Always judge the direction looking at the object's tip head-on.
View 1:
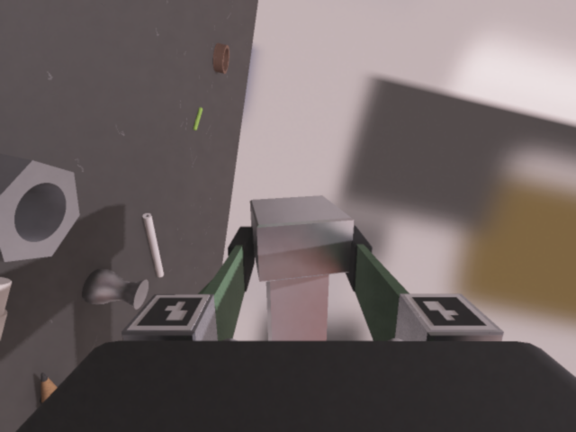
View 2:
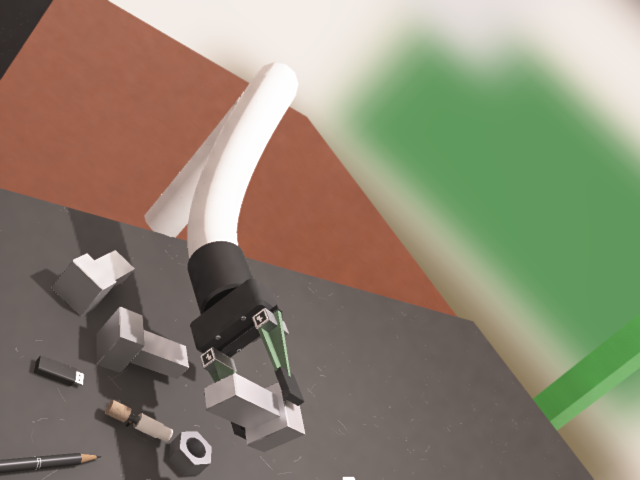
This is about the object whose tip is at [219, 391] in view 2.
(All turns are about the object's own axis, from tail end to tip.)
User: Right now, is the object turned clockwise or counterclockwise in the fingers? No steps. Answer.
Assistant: clockwise
